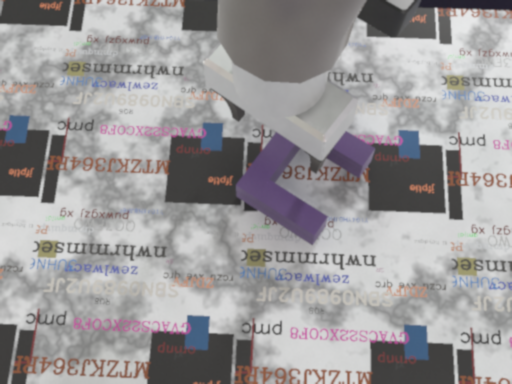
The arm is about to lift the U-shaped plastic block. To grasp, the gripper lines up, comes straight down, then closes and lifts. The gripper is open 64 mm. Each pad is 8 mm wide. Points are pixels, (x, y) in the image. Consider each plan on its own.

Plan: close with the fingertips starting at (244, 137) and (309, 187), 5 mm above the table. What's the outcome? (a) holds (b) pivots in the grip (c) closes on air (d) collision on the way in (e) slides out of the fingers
a

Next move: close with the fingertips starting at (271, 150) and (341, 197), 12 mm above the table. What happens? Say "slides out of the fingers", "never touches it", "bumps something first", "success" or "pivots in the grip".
bumps something first

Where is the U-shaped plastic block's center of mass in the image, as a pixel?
(298, 168)

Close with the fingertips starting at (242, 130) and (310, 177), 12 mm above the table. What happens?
It's held firmly, and lifts cleanly.

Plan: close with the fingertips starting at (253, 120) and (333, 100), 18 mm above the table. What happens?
A finger catches its edge, and pushes it aside.

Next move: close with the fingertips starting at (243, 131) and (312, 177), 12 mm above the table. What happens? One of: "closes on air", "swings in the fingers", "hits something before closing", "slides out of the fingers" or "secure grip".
secure grip
